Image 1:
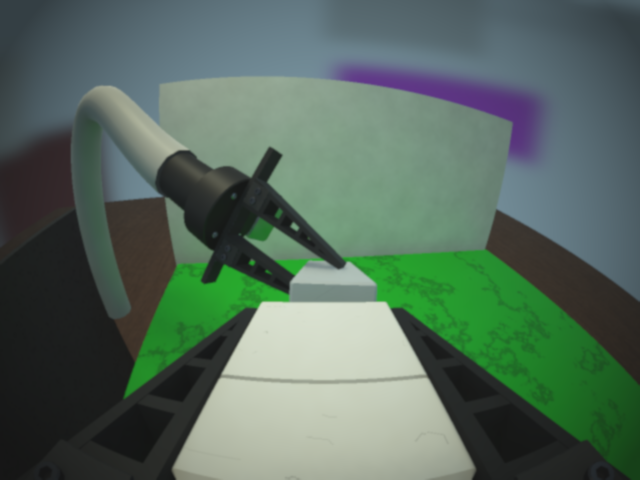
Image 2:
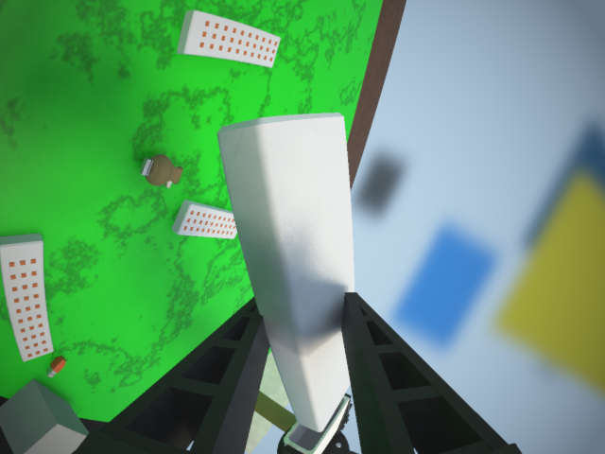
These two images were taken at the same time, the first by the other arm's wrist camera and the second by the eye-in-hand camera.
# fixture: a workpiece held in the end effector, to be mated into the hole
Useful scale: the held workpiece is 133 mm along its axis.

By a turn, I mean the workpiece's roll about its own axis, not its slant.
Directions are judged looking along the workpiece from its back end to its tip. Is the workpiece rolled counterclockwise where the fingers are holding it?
No

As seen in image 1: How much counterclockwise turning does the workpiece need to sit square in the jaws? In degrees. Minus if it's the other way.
-29.1

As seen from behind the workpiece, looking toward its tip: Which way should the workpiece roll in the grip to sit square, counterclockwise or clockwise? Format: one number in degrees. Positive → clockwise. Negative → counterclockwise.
-29.1
